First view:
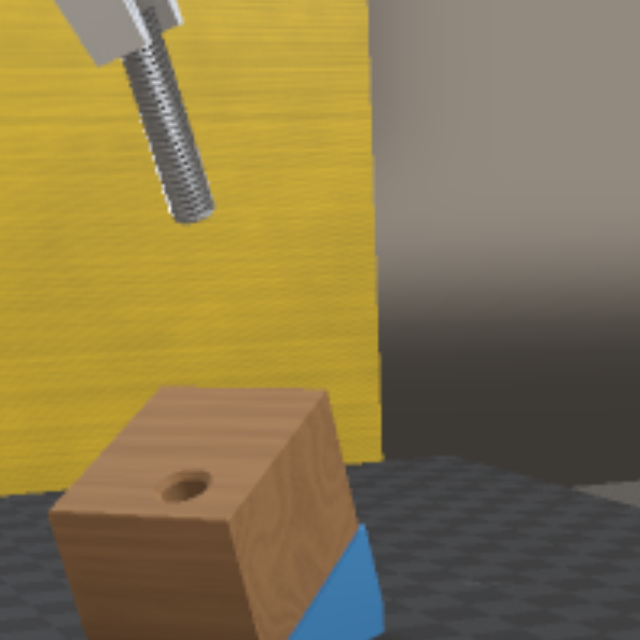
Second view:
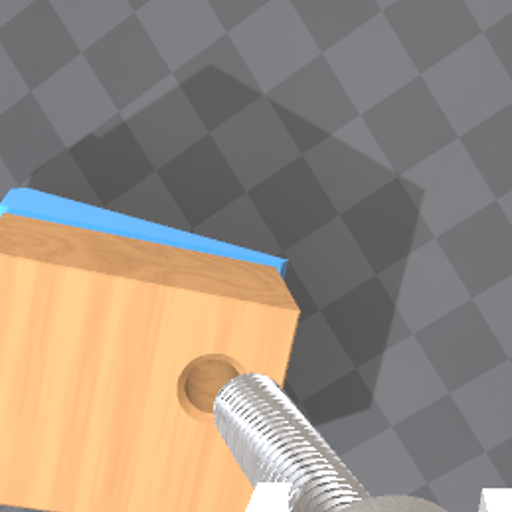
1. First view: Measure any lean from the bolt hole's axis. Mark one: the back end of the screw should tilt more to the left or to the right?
right
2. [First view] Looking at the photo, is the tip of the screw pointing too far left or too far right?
It's pointing too far right.
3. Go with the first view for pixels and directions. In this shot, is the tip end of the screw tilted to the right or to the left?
It's tilted to the right.
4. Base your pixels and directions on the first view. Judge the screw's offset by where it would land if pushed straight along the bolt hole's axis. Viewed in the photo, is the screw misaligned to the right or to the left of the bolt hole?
Right
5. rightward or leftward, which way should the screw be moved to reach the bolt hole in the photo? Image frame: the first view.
leftward
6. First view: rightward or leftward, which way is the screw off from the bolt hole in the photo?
rightward
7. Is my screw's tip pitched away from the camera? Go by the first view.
Yes.
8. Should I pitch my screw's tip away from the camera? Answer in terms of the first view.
No.
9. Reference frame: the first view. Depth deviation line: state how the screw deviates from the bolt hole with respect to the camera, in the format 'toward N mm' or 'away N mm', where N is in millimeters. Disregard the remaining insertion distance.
toward 9 mm
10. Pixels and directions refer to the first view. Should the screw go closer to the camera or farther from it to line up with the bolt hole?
Farther
